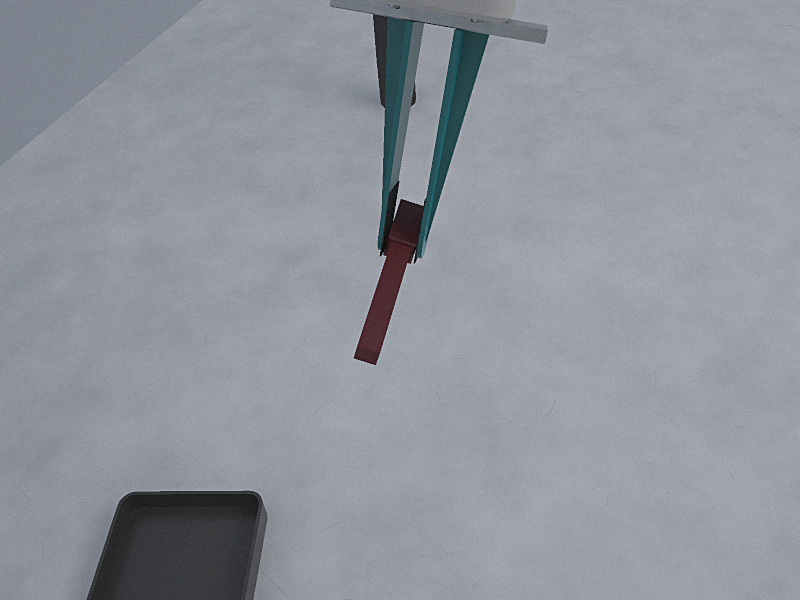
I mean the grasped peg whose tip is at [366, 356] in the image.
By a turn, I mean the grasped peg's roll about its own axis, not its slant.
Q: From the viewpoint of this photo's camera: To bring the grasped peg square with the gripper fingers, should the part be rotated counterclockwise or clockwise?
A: counterclockwise
